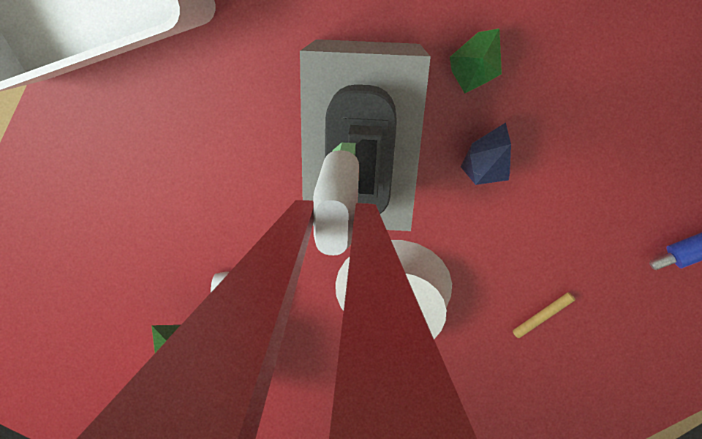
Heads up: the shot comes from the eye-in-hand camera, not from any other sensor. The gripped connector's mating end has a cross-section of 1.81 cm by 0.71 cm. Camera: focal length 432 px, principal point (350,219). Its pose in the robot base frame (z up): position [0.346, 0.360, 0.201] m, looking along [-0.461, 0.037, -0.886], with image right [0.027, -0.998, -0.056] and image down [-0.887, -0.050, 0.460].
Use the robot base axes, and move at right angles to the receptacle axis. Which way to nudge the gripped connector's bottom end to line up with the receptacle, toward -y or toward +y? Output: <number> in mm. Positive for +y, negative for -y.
-6

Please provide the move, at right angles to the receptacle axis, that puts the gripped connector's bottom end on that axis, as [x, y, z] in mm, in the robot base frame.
[-0.1, -6.3, 0.0]

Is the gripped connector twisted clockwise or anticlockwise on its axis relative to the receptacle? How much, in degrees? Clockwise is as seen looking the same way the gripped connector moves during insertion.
0°

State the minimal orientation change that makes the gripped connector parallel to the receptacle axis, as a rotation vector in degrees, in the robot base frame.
[0, 1, 0]

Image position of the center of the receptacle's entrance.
(363,167)

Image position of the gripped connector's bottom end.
(343,169)

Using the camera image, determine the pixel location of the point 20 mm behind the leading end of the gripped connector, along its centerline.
(338,196)

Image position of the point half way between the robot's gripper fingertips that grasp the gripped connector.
(335,207)

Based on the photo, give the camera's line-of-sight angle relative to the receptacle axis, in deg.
21

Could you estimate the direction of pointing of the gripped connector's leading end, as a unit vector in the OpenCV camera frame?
[0.06, -0.48, 0.88]

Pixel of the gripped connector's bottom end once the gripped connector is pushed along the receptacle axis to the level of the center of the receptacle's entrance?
(344,166)

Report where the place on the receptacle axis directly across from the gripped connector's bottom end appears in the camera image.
(363,170)

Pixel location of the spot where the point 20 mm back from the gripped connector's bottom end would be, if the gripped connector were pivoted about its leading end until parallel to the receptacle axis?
(338,194)
